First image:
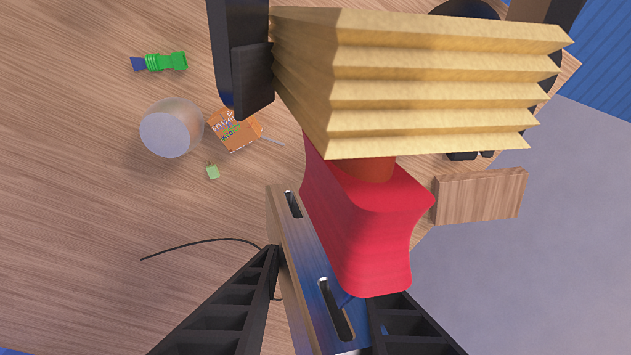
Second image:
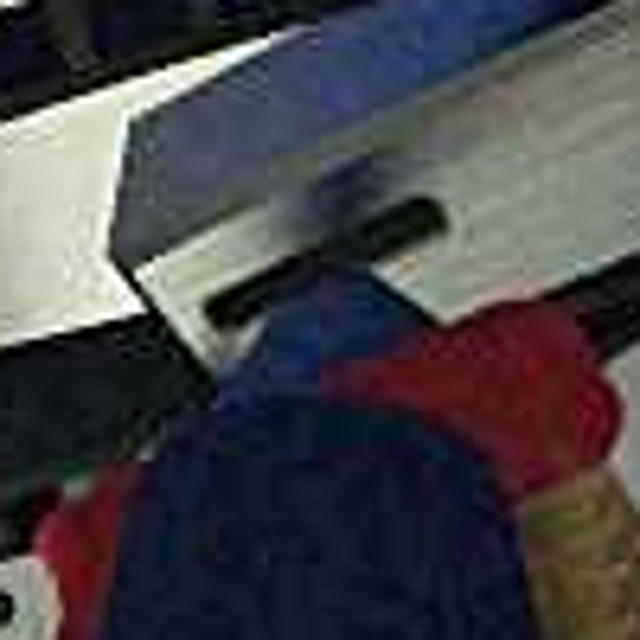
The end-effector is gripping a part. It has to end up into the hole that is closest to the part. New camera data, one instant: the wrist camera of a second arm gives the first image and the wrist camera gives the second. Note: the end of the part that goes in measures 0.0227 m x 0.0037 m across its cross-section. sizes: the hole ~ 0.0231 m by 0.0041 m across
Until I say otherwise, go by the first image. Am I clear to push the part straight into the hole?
Yes. It's lined up and straight, so guide it straight in.
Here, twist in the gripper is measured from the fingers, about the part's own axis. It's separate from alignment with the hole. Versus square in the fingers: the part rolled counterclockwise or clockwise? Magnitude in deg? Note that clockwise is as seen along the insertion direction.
counterclockwise, 30.2 deg
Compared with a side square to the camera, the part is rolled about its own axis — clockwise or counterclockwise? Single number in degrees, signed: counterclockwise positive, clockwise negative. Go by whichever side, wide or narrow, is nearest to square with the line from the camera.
25.2
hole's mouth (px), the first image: (334, 306)
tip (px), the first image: (335, 295)
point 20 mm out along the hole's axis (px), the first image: (341, 256)
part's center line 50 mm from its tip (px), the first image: (357, 139)
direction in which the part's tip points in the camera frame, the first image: [-0.07, 0.88, 0.46]
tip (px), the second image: (321, 295)
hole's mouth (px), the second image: (323, 267)
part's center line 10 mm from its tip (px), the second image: (321, 363)
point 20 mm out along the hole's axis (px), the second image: (323, 401)
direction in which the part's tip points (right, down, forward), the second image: [0.00, -0.75, 0.66]
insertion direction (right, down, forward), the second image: [0.00, -0.75, 0.67]
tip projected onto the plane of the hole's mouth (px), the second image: (321, 266)
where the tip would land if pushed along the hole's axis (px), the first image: (334, 306)
